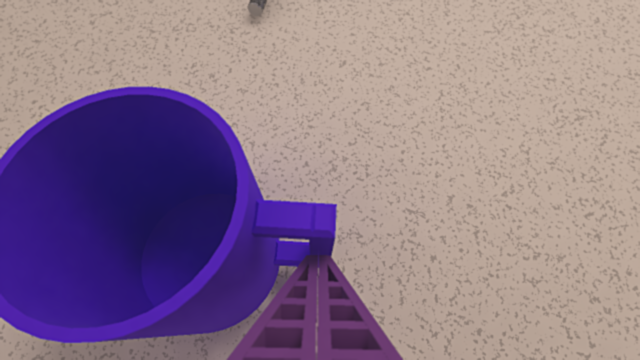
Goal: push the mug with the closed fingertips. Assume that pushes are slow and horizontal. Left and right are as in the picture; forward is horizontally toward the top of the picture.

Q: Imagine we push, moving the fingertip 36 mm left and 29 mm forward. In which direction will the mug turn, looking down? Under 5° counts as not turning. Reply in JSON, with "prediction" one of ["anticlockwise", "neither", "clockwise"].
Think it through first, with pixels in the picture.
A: The push goes from (318, 273) to (236, 205).
In the picture, it goes mostly left.
The center of mass is at (196, 239). Projected to the push's height, it's at (187, 233).
The push's line passes above the center of mass.
Pushing left, above the center of mass, turns it counterclockwise.
Answer: {"prediction": "anticlockwise"}

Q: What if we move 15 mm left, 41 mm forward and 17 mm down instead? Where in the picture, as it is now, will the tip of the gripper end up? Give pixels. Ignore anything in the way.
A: (287, 194)

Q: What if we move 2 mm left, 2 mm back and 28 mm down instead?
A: (314, 287)
